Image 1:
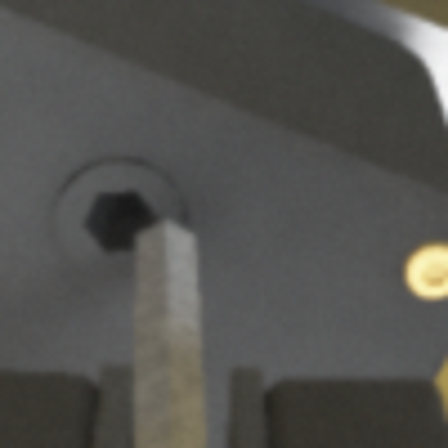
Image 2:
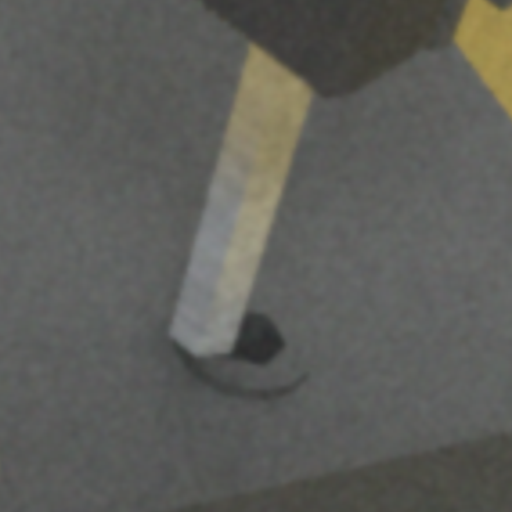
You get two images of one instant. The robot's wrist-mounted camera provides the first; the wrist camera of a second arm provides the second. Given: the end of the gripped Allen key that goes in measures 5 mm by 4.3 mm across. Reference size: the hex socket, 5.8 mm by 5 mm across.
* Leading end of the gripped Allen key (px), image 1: (165, 247)
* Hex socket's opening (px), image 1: (120, 222)
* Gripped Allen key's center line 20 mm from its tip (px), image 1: (168, 388)
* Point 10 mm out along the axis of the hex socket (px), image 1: (112, 285)
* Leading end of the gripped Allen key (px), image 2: (203, 333)
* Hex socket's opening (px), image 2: (246, 336)
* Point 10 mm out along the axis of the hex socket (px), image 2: (281, 233)
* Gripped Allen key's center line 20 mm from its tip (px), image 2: (266, 118)
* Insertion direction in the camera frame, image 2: [-0.26, 0.66, 0.70]
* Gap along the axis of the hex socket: 1.2 mm
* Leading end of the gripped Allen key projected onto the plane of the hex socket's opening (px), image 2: (199, 345)
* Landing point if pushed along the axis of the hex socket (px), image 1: (165, 240)

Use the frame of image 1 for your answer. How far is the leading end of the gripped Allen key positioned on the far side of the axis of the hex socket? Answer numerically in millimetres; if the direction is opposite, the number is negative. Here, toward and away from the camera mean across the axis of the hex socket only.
1.2

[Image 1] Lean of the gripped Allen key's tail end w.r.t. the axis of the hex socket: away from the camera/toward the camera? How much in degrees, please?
0 deg

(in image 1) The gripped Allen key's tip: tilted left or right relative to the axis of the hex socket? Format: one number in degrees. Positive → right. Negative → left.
-2

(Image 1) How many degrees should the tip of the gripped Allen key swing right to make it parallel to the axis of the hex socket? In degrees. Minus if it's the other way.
2

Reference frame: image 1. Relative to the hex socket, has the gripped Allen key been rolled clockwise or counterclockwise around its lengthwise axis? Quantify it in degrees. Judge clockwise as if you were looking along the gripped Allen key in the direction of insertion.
Counterclockwise, 23 deg
